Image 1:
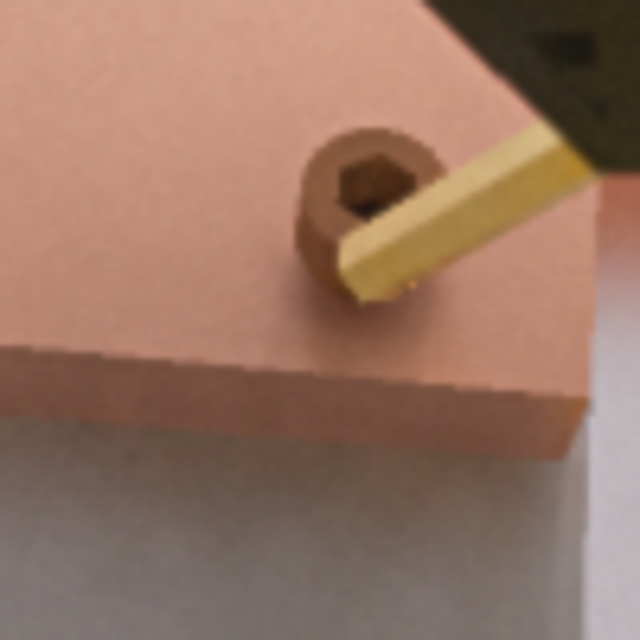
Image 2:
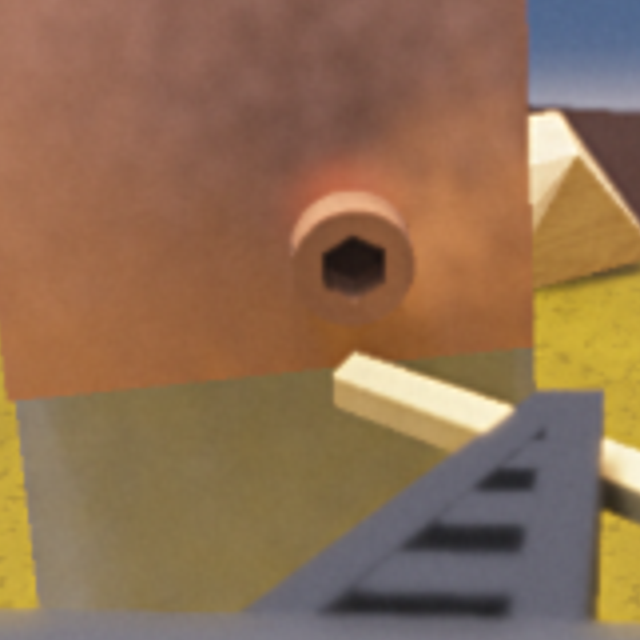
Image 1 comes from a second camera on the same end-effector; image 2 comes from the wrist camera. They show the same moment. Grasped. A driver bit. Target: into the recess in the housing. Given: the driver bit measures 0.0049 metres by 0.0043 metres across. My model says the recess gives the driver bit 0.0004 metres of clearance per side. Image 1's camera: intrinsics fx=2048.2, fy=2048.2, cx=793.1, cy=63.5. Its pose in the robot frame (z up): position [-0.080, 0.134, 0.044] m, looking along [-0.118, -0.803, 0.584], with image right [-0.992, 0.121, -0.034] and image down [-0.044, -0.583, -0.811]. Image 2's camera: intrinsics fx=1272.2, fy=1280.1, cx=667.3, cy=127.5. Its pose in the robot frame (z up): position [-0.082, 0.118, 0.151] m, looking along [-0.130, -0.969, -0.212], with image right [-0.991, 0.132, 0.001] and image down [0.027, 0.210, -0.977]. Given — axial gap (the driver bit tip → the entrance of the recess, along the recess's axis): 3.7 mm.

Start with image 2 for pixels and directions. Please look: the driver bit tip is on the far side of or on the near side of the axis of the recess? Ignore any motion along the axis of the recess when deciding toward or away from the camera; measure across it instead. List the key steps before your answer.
Image 2: tip at x=354, y=382, recess at x=354, y=268
Image 1: tip at x=363, y=270, recess at x=377, y=190
Let g be the gap along the axis, d the offset away from image 2's camera, and s the offset to the right in image 2
s ≈ -1.1 mm
In image 2 it looks 9.0 mm out along the axis: 0.31 g + 0.95 d + 0.02 s = 9.0
In image 1 it looks -5.1 mm out along the axis: 0.53 g - 0.84 d + 0.12 s = -5.1
Solving: g = 3.7 mm, d = 8.3 mm
Answer: Far side

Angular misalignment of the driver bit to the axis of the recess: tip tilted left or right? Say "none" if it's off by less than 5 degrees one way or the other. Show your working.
Tip at x=354, y=382
30 mm back along its center line: x=633, y=485
If it were straight, that would be at x=375, y=584
The difference has a component of 275.3 px right
At about 16.24 px/mm, that's 275.3 / 16.24 = 17.0 mm
Its tail end leans asin(17.0 / 30) = 35° that way, so its tip points left
Answer: Left
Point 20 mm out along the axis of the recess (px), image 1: x=413, y=12
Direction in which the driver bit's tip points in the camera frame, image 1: [-0.76, 0.43, 0.49]
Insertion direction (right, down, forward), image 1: [-0.26, 0.57, 0.78]
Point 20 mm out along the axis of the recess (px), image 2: x=366, y=360
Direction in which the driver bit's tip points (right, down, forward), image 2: [-0.77, -0.10, 0.63]
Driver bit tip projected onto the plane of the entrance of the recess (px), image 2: x=352, y=365
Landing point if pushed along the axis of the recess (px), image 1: x=357, y=299
